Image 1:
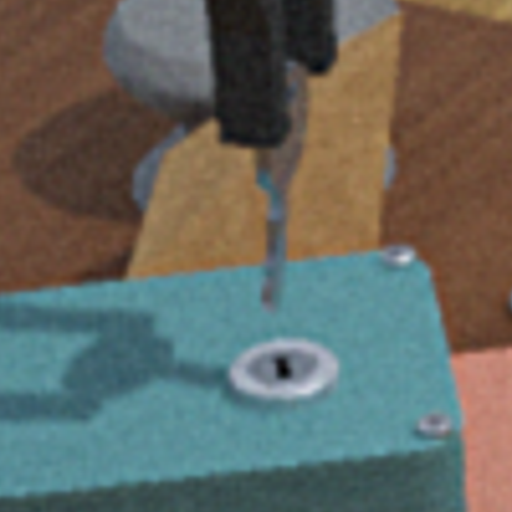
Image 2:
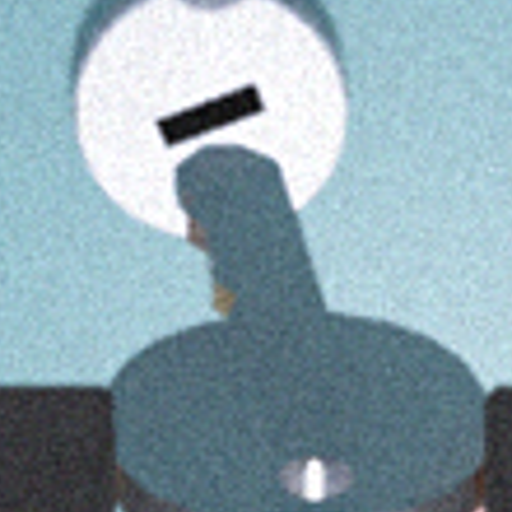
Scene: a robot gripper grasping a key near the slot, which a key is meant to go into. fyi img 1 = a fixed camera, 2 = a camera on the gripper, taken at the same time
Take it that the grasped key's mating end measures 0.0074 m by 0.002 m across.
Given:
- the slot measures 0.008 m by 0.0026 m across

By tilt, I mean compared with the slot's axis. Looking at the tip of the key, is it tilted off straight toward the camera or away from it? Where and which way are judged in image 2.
Toward
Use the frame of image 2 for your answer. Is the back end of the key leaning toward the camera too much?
No
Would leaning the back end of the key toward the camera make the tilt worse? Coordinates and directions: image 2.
No
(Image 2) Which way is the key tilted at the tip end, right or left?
Left
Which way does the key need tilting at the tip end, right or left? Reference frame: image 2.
Right
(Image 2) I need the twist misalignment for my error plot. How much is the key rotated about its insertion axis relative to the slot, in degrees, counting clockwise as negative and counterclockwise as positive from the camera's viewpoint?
-22°
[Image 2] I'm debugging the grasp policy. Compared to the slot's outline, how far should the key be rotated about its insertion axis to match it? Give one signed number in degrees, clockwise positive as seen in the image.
-22°
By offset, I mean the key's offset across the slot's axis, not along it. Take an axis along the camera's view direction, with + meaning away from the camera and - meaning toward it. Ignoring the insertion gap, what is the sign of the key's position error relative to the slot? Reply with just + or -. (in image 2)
-
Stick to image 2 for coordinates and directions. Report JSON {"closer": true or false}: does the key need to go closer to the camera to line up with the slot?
{"closer": false}
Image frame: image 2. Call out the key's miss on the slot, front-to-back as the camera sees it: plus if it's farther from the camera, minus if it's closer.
-1.6 mm
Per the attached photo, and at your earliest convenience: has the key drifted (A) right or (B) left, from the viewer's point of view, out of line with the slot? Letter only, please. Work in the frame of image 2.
A
